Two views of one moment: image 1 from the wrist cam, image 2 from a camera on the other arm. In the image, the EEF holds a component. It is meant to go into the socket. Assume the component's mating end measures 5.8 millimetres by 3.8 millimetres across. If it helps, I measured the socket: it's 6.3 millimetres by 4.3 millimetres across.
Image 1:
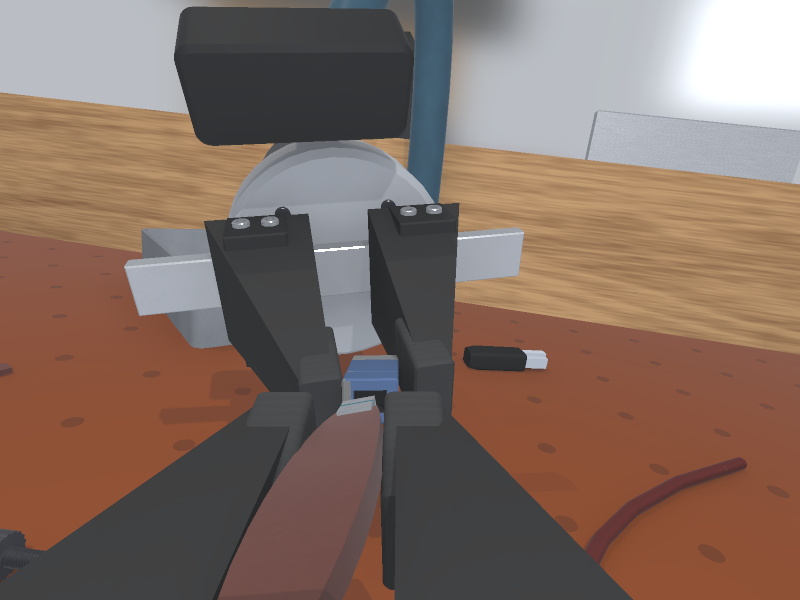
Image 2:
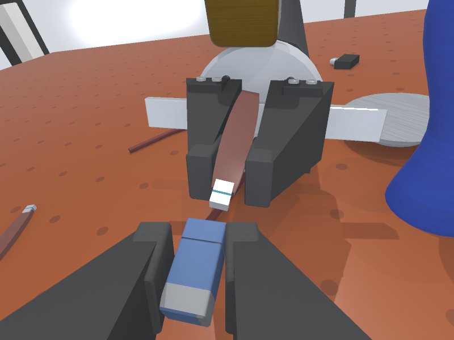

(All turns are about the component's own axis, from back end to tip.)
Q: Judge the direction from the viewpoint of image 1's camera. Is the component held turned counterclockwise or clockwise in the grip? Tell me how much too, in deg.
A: Counterclockwise, 10.3 deg

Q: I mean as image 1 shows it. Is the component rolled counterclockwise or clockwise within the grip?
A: Counterclockwise
